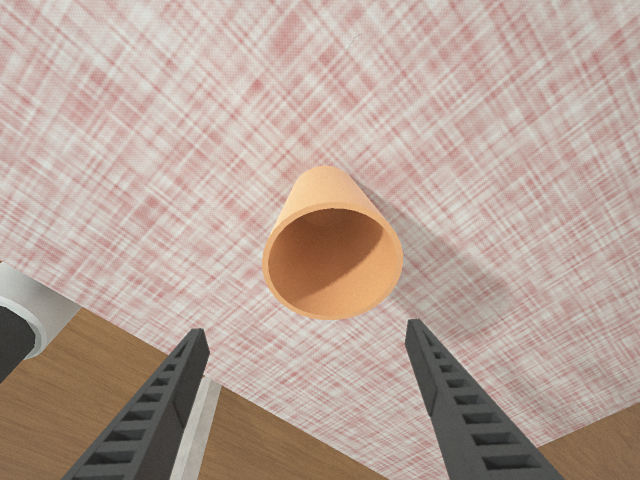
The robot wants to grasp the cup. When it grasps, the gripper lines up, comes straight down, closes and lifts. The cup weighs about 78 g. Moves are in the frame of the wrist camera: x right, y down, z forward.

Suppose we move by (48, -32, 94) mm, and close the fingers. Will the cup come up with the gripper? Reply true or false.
true
